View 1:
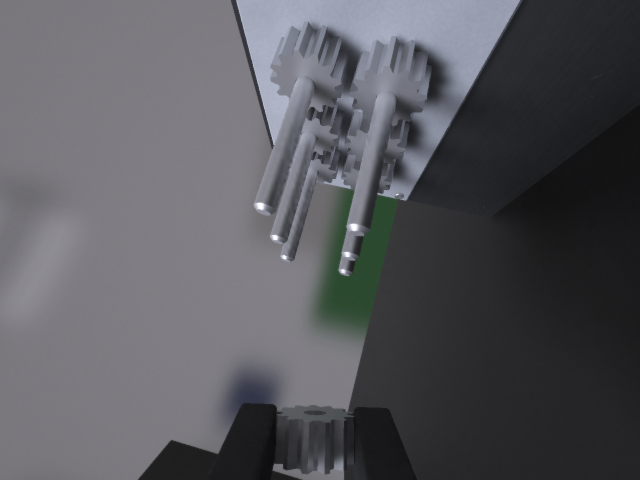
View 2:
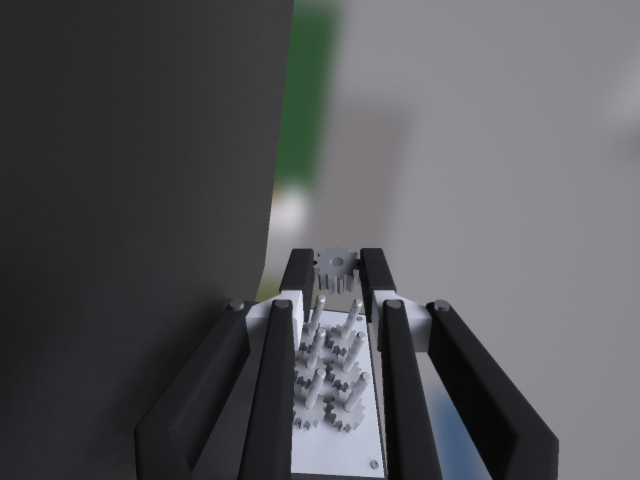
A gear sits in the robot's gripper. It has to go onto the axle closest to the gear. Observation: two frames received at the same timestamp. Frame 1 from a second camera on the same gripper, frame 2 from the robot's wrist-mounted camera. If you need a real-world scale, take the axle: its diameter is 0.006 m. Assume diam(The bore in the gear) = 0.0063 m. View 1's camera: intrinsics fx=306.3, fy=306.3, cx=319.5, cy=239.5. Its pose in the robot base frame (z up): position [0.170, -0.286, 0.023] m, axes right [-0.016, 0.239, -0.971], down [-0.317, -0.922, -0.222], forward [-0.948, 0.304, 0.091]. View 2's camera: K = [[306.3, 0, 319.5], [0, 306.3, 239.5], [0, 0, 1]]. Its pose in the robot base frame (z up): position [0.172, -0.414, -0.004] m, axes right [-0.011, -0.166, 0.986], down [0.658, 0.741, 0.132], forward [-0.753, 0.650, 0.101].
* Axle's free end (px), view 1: [349, 258]
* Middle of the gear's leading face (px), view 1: [315, 412]
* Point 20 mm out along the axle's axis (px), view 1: [335, 320]
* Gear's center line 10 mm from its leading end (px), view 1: [313, 454]
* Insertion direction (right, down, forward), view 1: [0.24, -0.92, 0.30]
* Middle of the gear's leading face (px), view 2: [337, 277]
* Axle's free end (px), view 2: [321, 330]
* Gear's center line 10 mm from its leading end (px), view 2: [336, 262]
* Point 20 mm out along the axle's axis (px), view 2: [327, 310]
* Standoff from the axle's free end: 46 mm
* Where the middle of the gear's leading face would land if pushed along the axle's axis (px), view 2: [321, 329]
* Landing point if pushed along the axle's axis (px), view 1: [349, 259]
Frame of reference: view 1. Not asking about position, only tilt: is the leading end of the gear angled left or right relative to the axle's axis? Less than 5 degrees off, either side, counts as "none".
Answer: Left
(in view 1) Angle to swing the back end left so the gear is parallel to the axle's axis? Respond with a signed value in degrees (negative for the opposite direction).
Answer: 12
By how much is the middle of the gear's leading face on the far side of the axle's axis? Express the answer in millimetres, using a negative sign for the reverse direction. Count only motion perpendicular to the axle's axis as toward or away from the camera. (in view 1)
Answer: 1
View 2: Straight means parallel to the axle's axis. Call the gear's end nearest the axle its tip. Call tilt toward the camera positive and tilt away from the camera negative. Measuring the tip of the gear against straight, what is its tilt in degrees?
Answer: -3°
